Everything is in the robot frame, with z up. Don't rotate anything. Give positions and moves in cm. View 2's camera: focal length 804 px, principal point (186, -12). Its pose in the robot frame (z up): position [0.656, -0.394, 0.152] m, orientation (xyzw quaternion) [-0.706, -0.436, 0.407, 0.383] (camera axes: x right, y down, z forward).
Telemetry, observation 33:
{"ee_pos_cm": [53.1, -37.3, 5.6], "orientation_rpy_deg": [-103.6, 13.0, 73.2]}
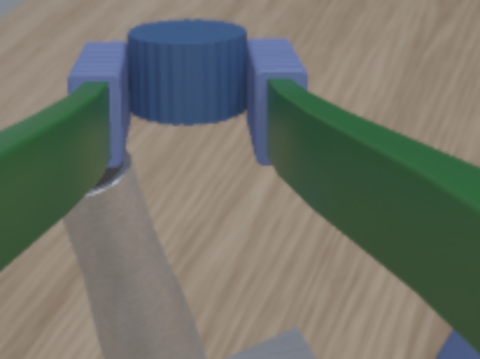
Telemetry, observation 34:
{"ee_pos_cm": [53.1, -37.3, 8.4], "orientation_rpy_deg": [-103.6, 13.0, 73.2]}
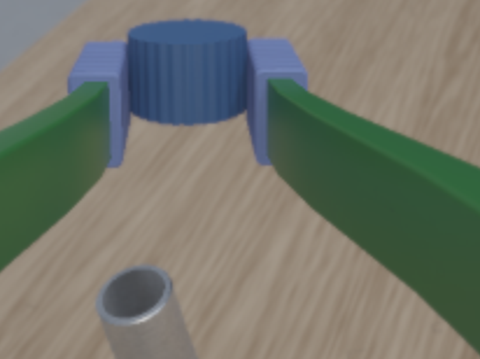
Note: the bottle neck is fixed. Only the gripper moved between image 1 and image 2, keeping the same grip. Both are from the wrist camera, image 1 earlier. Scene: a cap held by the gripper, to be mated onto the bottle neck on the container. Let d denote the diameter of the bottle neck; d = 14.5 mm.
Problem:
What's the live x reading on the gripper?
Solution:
53.1 cm
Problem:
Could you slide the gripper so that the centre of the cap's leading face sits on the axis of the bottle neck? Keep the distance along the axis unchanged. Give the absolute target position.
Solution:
[53.2, -39.2, 8.4]
